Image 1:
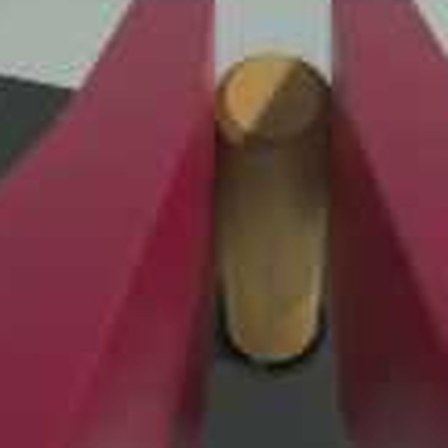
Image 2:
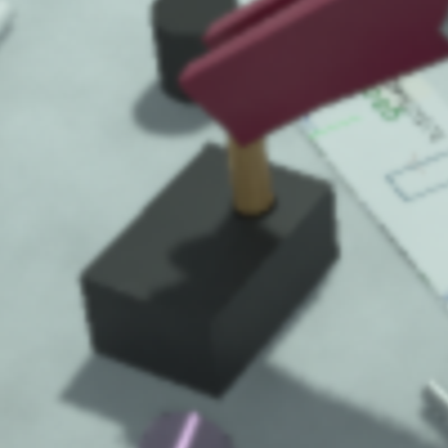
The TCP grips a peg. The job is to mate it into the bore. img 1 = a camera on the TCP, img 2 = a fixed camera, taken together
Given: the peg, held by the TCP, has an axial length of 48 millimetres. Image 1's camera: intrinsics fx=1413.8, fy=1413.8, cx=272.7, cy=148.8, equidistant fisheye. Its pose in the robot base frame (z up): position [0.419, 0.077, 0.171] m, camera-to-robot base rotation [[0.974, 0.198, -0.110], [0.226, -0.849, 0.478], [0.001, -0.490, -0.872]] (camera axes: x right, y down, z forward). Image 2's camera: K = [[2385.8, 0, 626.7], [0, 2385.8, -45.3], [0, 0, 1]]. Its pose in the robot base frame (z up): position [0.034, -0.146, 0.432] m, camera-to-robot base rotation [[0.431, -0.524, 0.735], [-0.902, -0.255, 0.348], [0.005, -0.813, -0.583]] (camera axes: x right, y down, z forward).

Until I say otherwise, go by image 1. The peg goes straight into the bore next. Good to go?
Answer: Yes. It's lined up and straight, so guide it straight in.
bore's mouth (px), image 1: (271,324)
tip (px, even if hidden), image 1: (271,323)
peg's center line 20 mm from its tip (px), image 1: (272,244)
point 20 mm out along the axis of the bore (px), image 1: (271,247)
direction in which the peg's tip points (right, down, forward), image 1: [0.00, 0.49, 0.87]
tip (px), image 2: (253,203)
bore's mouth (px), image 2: (254,204)
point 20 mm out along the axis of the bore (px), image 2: (247,143)
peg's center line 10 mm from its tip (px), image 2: (250,173)
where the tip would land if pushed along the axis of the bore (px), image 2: (253,204)
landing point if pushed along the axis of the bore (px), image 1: (271,323)
